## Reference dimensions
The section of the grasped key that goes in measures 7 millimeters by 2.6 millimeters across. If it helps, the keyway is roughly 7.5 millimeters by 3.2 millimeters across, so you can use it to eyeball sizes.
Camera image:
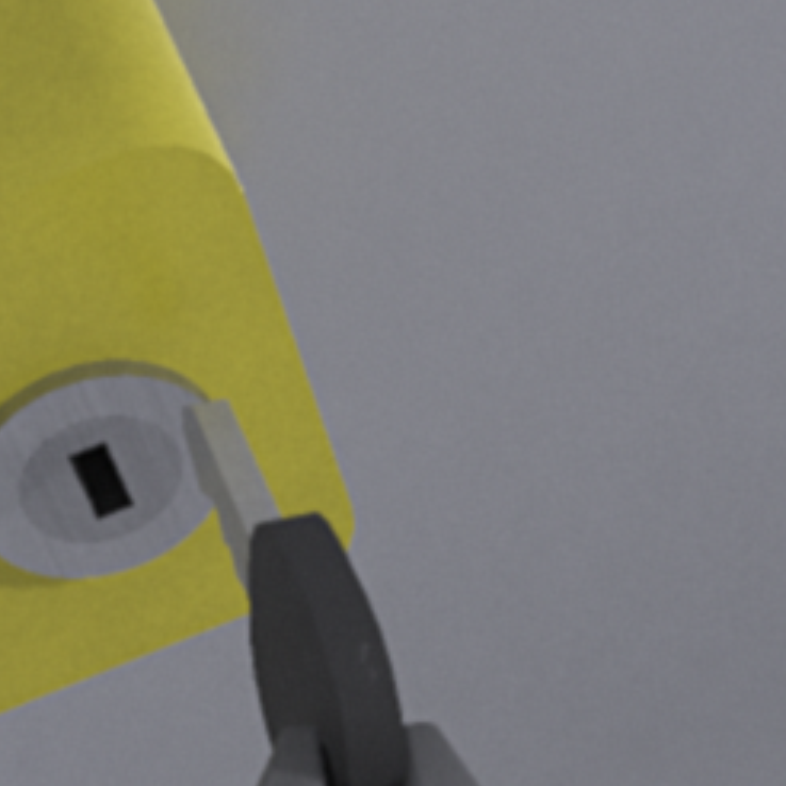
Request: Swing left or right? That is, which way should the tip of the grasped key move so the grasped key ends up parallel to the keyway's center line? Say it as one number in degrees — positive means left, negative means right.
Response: -1
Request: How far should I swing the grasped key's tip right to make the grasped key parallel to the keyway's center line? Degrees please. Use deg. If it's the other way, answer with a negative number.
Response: +1
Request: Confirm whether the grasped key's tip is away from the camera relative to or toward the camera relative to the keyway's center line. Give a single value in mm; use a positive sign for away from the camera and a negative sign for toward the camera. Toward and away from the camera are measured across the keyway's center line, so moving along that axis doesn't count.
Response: -6.9
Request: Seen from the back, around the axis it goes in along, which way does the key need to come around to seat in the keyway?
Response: Counterclockwise
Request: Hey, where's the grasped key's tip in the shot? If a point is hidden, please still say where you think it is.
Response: [199, 414]
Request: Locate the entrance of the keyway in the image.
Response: [101, 480]
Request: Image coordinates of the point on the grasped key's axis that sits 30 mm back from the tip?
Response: [325, 701]
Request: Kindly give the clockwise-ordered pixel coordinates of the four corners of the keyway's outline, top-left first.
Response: [66, 456], [105, 440], [134, 505], [97, 520]
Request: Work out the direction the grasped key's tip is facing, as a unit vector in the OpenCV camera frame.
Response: [-0.26, -0.66, 0.70]
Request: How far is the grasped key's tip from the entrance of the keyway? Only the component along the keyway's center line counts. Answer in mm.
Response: 4.2 mm
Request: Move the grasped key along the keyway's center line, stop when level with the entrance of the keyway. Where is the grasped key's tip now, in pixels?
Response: [184, 378]
